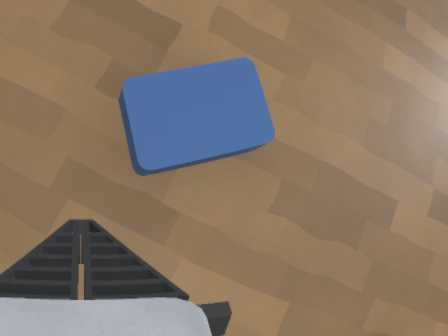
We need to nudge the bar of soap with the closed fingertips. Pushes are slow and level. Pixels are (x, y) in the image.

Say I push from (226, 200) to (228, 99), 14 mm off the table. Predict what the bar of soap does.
It slides, and turns counterclockwise by about 35° (seen from above).
